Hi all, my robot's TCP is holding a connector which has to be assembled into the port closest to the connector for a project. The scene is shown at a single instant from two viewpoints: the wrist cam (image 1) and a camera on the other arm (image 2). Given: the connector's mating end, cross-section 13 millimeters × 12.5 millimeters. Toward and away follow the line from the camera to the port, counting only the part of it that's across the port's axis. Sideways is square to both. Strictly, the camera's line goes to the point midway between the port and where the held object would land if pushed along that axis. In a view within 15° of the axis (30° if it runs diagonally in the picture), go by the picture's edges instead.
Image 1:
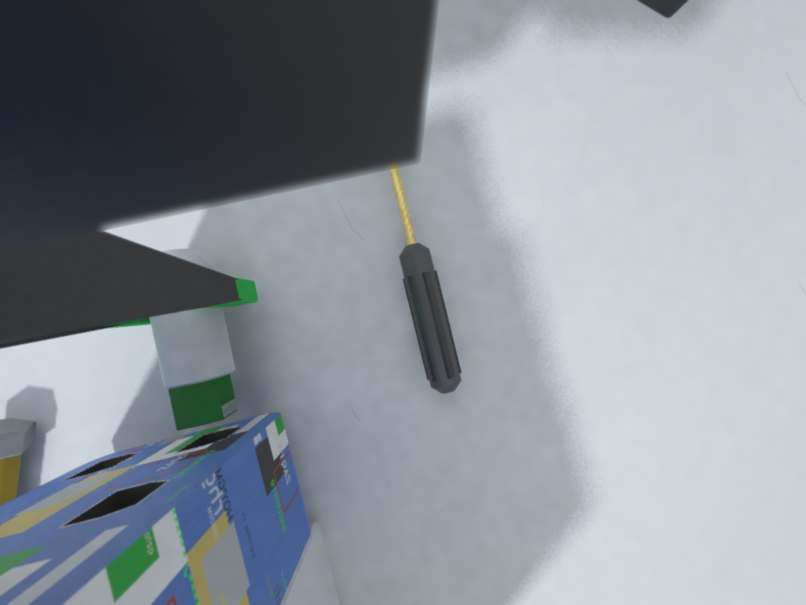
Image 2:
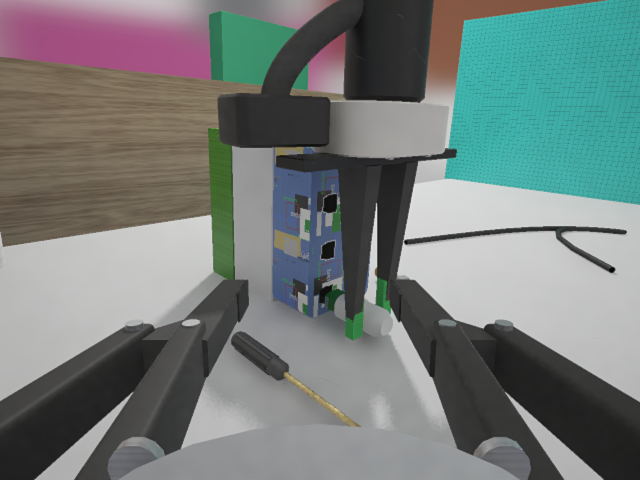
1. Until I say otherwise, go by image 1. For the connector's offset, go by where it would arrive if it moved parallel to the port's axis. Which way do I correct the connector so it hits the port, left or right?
left
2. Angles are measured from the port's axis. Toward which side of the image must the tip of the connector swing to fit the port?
Right
